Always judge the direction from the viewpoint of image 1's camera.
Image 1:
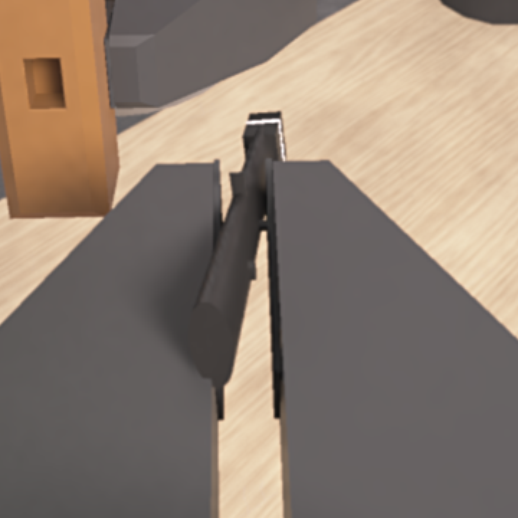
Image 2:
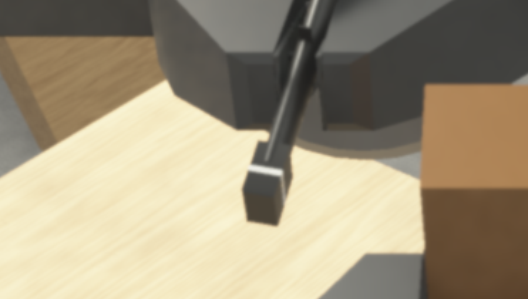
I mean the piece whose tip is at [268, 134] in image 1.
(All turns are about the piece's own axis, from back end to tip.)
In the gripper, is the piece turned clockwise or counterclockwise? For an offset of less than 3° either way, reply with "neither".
Counterclockwise
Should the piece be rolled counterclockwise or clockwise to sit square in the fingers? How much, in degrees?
6.1° clockwise
